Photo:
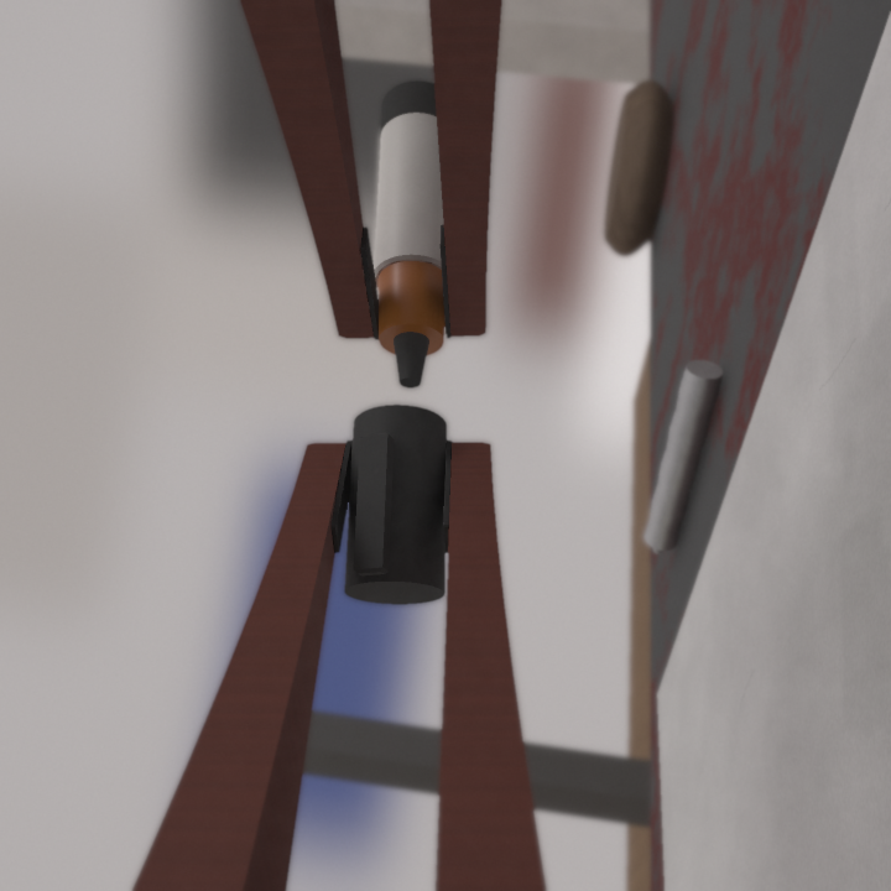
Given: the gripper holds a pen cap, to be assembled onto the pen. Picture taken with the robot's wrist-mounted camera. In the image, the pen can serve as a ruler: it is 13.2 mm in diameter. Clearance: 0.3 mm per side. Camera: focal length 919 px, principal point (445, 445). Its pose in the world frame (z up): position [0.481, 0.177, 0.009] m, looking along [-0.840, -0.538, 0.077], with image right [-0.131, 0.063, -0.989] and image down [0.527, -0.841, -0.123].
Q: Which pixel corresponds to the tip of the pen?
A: (410, 383)

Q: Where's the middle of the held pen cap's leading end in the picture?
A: (400, 423)

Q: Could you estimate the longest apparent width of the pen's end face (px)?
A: 22

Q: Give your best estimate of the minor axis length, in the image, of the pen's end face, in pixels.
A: 11

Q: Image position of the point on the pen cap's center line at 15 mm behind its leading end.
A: (397, 506)

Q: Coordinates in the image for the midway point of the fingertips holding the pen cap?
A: (400, 453)

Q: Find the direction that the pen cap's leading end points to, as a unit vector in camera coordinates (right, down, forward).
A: [0.01, -0.92, 0.38]

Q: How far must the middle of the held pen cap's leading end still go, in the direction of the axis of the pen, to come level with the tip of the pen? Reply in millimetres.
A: 9.5 mm

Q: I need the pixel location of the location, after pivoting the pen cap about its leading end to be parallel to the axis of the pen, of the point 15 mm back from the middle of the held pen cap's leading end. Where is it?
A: (397, 505)

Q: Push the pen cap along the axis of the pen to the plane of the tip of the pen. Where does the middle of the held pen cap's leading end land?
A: (402, 374)

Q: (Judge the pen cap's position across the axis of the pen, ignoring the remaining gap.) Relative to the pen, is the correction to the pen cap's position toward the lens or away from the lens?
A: Away from the lens

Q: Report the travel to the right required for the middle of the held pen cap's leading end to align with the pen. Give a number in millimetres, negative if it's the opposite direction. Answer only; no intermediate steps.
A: 1.5

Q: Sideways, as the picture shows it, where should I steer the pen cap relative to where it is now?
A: Further right

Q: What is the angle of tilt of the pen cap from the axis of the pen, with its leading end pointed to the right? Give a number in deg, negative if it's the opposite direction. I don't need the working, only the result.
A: 0

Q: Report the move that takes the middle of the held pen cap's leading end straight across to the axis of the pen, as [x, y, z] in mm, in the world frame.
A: [-1.8, -2.5, -1.2]

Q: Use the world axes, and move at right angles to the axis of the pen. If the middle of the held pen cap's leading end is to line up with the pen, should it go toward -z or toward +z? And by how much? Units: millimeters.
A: 1.2 mm -z

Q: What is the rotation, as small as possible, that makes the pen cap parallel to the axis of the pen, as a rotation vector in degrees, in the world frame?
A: [0, 0, 2]

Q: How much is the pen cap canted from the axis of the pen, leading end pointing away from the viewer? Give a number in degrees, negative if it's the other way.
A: -2

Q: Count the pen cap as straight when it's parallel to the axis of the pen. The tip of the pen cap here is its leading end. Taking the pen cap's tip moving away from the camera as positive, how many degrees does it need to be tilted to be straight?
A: 2°
